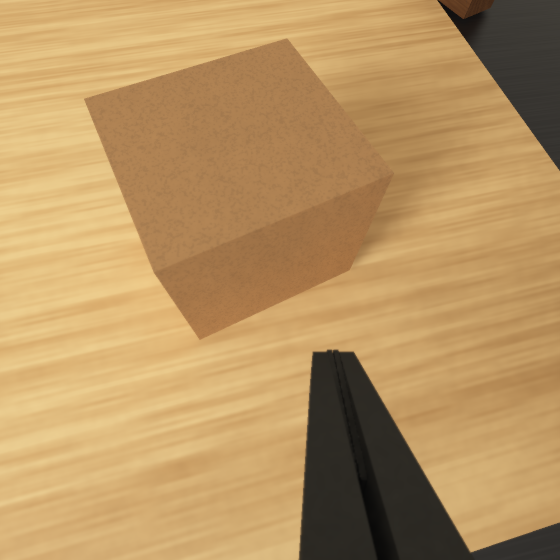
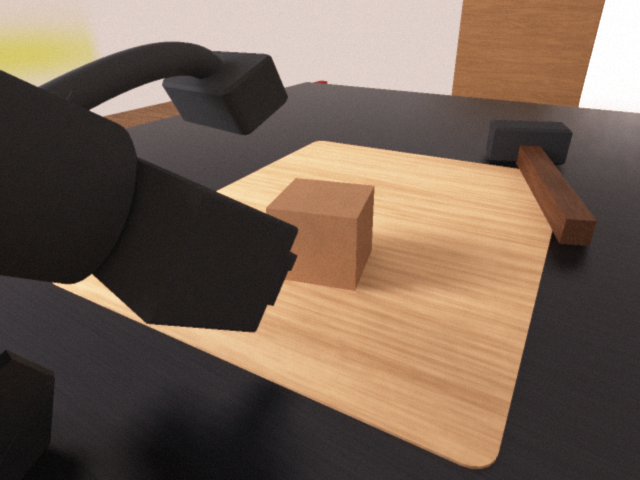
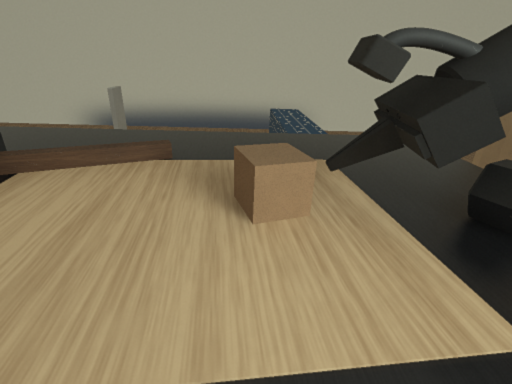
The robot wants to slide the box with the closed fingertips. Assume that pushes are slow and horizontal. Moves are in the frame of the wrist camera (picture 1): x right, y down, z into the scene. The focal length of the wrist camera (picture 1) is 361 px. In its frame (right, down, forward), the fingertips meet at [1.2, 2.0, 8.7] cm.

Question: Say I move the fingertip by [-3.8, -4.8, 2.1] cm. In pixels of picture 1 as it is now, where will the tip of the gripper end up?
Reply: [192, 188]

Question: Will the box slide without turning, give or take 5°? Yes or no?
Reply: No

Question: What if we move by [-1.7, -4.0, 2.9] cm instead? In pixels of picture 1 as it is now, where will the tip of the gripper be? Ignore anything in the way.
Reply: [264, 218]

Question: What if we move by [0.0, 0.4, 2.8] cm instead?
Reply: [317, 356]

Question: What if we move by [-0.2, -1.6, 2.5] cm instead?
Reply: [312, 295]
